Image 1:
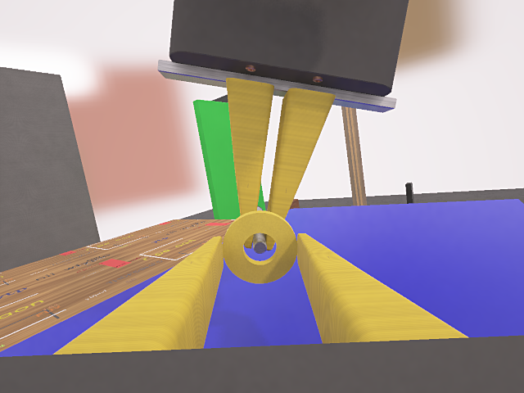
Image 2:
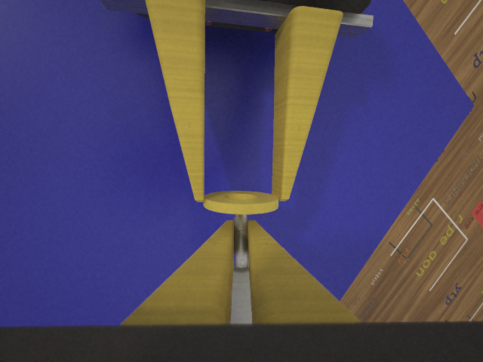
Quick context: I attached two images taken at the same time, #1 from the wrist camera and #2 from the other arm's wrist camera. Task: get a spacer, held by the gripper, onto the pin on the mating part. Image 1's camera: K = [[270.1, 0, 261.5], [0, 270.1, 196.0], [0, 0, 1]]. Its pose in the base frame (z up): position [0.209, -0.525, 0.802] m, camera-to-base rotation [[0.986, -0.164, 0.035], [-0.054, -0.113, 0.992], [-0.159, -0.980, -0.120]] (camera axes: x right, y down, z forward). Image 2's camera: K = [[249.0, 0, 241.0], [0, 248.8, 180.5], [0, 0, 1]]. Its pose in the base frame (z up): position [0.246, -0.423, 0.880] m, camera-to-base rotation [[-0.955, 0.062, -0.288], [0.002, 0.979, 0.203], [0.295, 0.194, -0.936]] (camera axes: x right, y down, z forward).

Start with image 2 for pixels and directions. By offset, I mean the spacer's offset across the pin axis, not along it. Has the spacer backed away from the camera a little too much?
No

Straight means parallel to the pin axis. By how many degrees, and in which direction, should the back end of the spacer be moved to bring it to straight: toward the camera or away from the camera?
2°, toward the camera

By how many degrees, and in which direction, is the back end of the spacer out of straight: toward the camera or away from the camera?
2°, away from the camera

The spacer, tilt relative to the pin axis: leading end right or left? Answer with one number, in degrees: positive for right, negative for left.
-2
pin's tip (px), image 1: (260, 247)
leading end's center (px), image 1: (260, 245)
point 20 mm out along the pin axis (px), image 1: (262, 262)
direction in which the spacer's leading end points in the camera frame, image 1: [-0.02, -0.20, 0.98]
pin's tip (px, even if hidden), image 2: (240, 207)
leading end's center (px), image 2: (240, 205)
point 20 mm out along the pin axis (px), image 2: (239, 170)
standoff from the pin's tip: 1.2 mm
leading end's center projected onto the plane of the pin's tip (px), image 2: (240, 207)
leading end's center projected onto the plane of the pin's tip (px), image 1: (259, 244)
